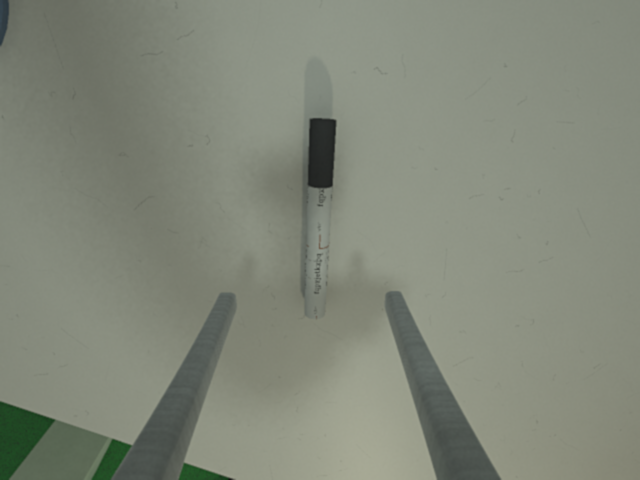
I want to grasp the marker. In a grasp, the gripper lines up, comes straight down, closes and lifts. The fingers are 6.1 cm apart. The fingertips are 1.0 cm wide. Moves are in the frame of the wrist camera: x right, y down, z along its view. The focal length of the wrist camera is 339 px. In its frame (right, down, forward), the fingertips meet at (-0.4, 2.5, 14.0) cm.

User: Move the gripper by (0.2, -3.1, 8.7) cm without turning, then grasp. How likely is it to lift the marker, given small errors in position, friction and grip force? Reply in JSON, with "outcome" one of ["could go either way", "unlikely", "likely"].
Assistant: {"outcome": "could go either way"}

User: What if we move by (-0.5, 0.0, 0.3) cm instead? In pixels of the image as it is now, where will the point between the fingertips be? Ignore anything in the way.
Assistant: (300, 299)

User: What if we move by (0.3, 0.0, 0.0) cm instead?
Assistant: (318, 300)
